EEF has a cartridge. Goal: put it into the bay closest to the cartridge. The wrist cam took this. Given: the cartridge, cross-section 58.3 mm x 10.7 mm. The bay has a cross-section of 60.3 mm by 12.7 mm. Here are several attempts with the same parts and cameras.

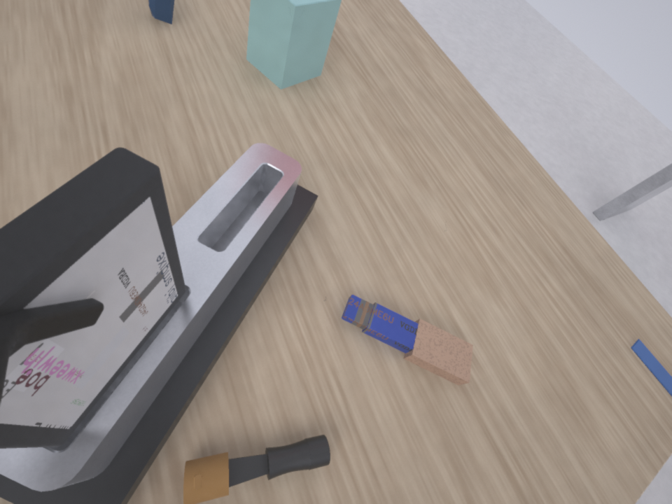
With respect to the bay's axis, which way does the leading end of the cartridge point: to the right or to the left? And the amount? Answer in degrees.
0°

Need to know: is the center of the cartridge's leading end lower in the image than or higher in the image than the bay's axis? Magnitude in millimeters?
0.0 mm

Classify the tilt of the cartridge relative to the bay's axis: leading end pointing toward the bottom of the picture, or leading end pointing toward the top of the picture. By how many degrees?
0°

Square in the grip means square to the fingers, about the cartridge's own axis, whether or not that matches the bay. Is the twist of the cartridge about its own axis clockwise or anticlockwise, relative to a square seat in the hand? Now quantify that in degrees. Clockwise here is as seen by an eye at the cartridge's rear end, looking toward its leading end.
0°

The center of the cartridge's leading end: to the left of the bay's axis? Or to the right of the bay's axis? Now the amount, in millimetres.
0.0 mm

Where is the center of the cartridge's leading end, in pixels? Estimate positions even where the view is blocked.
(120, 349)

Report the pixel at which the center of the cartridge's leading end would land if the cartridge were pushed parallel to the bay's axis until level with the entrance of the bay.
(120, 350)

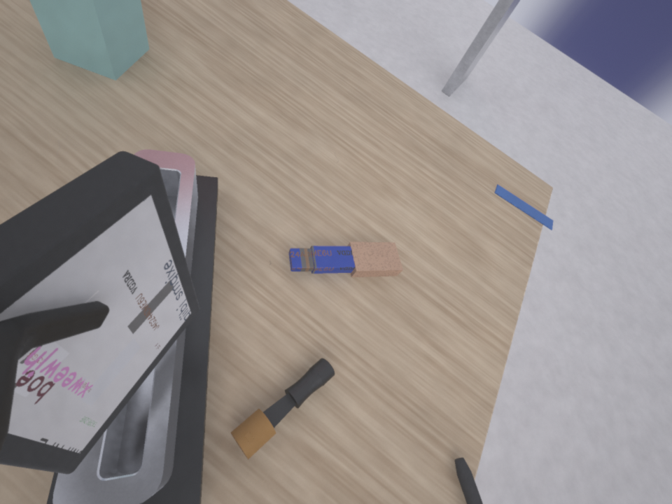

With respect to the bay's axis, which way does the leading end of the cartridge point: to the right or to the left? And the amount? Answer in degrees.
6° right

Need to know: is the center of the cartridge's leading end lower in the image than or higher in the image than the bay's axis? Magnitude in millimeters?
0.8 mm higher

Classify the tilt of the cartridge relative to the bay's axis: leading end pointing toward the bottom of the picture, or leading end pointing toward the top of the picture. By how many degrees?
7° down

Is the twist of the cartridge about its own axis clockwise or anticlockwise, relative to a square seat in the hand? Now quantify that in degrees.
0°

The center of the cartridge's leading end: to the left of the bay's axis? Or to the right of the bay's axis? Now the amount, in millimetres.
3.9 mm right

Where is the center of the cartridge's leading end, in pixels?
(134, 370)

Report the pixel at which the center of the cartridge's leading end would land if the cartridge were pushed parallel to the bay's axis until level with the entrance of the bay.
(145, 380)

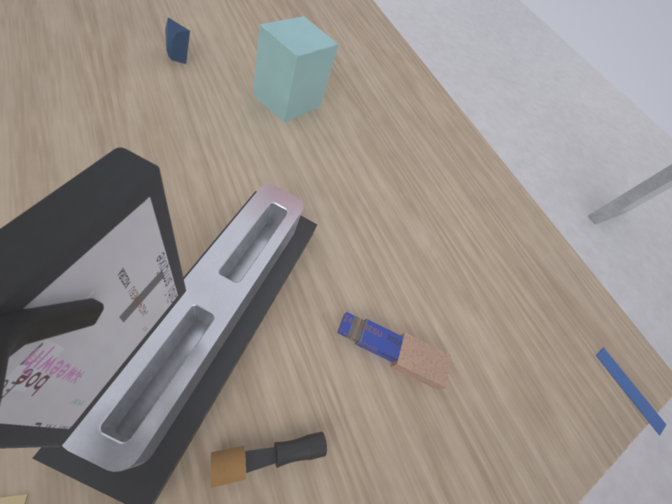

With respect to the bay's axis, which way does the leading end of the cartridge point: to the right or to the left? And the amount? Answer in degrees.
0°

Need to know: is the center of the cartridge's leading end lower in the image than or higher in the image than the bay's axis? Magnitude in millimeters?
2.1 mm lower

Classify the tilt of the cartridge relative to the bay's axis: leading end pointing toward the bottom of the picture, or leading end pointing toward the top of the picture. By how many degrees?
0°

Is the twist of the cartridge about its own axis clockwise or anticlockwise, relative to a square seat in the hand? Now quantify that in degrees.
0°

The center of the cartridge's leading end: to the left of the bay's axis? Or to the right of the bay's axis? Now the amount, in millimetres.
8.6 mm left

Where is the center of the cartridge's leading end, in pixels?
(120, 349)

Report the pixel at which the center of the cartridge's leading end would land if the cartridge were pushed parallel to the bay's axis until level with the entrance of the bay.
(141, 369)

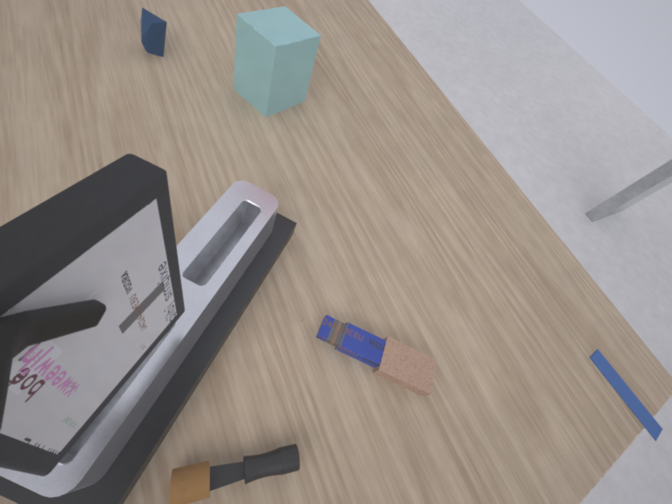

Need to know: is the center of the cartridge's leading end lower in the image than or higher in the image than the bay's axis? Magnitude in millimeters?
2.6 mm lower

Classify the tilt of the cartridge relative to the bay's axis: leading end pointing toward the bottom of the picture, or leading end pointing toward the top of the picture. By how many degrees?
8° down

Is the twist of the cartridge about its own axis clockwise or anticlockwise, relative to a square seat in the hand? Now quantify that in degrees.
0°

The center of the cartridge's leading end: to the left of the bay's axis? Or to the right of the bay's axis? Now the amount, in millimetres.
8.5 mm right

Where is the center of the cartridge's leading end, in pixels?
(115, 371)

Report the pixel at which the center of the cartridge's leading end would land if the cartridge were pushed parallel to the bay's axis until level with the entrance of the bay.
(136, 385)

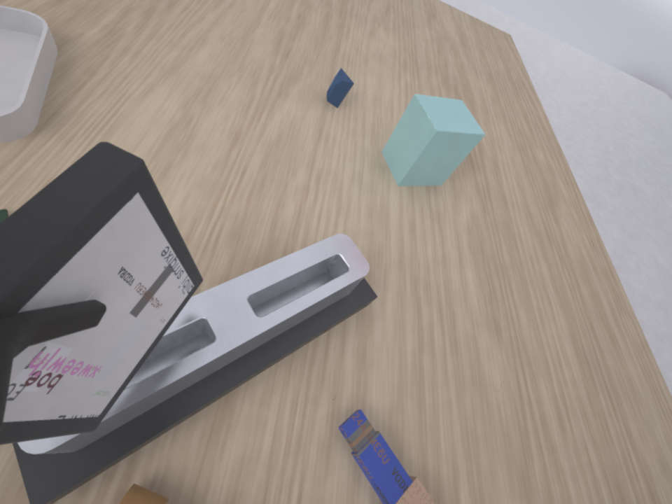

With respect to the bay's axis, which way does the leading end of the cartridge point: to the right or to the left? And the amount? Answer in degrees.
7° right

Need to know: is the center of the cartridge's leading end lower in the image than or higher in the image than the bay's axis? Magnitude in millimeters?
3.5 mm higher

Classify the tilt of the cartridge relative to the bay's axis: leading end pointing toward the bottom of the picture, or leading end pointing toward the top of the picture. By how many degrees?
5° up

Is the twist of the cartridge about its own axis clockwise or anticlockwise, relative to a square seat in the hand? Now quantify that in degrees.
0°

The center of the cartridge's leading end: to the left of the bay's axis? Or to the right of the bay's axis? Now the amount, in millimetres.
4.2 mm right

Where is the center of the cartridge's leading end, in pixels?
(142, 340)

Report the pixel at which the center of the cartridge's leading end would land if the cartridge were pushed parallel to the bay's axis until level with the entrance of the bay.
(153, 355)

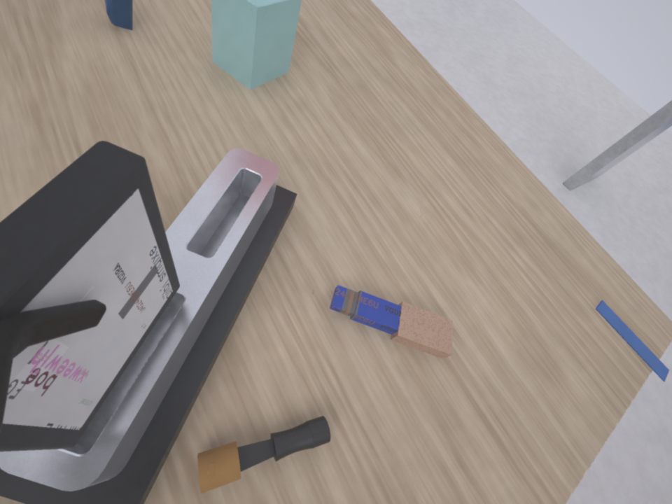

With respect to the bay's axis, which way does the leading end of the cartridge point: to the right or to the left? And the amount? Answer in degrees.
0°

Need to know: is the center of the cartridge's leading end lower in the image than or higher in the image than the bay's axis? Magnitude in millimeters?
0.7 mm higher

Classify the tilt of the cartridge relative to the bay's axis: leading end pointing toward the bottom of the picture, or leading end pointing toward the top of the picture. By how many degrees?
0°

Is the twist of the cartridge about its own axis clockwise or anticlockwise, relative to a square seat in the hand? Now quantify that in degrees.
6° anticlockwise

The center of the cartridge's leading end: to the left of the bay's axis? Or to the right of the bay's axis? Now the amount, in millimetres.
0.2 mm right

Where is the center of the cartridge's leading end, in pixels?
(120, 349)

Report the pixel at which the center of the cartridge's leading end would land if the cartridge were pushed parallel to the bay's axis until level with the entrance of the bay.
(128, 356)
